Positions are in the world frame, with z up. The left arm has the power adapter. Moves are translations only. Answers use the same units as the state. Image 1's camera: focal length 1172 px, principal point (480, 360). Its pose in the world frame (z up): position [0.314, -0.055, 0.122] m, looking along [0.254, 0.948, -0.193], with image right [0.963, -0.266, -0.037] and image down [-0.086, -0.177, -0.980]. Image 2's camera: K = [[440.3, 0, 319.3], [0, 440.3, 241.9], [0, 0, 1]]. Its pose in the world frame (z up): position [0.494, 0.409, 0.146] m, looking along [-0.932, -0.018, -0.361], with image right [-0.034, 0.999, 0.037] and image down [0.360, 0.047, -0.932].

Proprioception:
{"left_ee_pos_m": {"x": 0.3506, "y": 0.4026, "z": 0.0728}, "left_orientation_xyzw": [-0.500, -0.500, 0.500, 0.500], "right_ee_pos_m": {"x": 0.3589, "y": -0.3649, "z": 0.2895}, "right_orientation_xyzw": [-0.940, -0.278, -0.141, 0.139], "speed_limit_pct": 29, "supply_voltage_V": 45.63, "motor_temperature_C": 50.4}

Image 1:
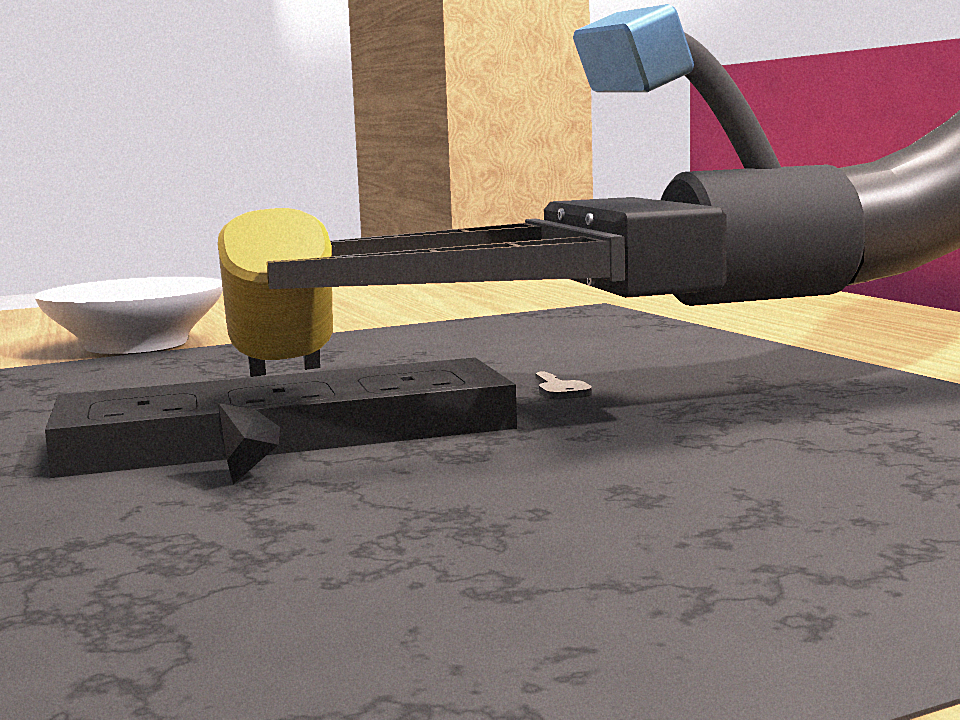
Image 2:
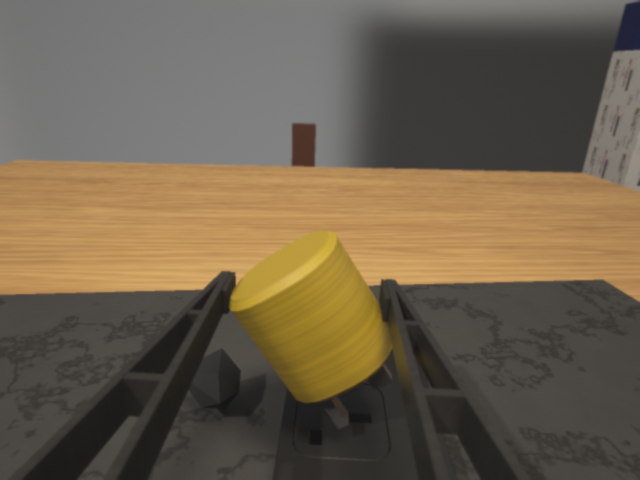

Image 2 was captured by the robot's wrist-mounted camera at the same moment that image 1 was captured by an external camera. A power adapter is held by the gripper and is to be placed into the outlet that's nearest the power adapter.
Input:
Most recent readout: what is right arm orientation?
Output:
[-0.940, -0.278, -0.141, 0.139]

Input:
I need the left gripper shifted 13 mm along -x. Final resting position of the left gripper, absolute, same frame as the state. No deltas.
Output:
{"x": 0.3376, "y": 0.4026, "z": 0.0728}
